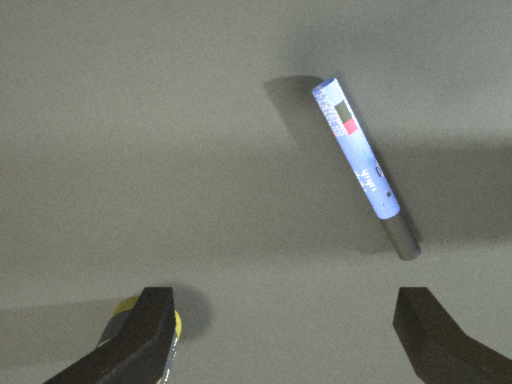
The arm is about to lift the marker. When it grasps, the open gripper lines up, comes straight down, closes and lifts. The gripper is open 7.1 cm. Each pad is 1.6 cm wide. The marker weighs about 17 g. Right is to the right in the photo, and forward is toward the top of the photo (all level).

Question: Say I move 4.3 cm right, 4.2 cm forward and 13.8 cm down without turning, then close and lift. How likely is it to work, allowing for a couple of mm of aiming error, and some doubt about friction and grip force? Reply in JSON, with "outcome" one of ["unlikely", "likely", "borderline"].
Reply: {"outcome": "likely"}
